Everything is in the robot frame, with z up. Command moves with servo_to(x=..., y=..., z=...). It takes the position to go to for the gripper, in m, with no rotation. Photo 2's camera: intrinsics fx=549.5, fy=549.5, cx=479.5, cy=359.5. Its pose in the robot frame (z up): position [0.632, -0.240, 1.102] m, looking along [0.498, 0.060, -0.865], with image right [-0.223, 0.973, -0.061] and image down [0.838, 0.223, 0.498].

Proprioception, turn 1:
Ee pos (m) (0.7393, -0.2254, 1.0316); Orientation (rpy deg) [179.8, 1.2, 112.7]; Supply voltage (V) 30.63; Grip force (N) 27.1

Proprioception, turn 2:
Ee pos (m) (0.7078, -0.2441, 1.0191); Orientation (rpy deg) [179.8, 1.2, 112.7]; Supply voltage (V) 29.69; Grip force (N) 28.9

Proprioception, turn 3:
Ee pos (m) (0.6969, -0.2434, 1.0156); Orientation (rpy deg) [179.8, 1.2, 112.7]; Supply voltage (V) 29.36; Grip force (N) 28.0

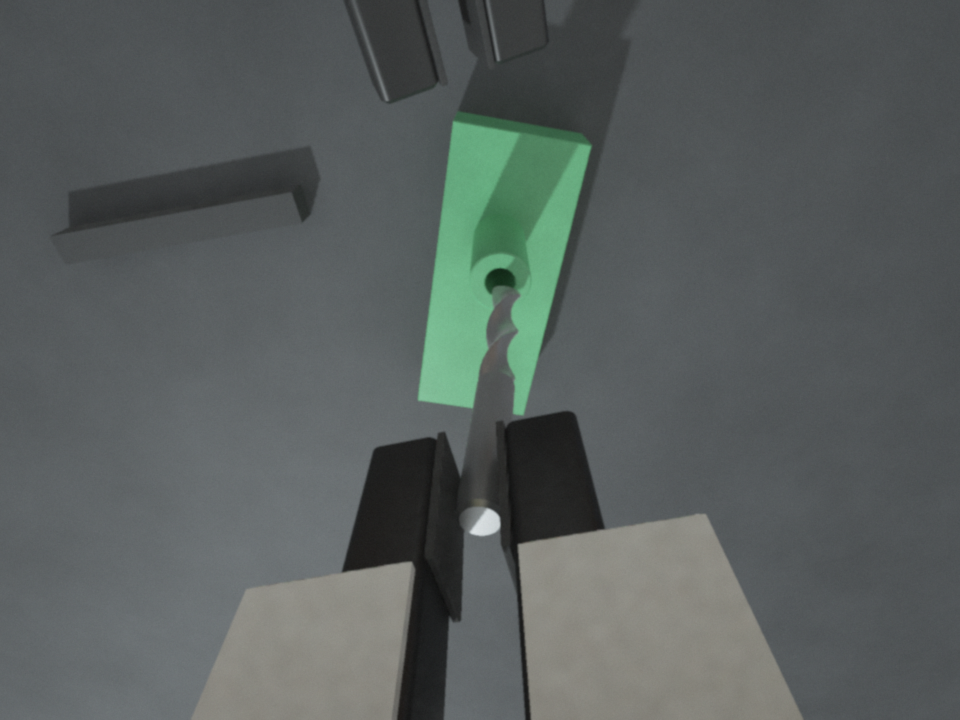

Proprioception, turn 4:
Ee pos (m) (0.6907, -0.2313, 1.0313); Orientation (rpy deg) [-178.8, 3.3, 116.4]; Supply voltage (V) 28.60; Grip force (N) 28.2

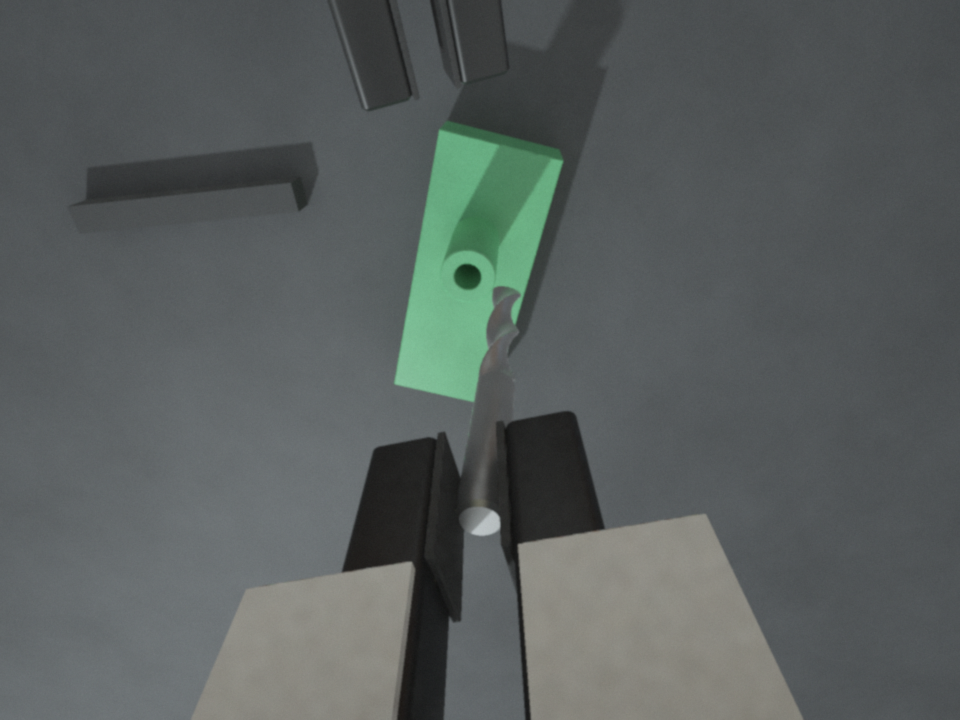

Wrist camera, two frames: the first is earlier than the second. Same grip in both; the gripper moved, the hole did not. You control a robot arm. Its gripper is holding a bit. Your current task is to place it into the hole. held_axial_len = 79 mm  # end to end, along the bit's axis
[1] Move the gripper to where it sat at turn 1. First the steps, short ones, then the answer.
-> Now at (0.6907, -0.2313, 1.0313)
Move by (0.0486, 0.0059, 0.0003)
x: 0.6907 + 0.0486 = 0.7393
y: -0.2313 + 0.0059 = -0.2254
z: 1.0313 + 0.0003 = 1.0316
Answer: servo_to(x=0.7393, y=-0.2254, z=1.0316)
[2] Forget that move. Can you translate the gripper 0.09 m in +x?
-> servo_to(x=0.7807, y=-0.2313, z=1.0313)
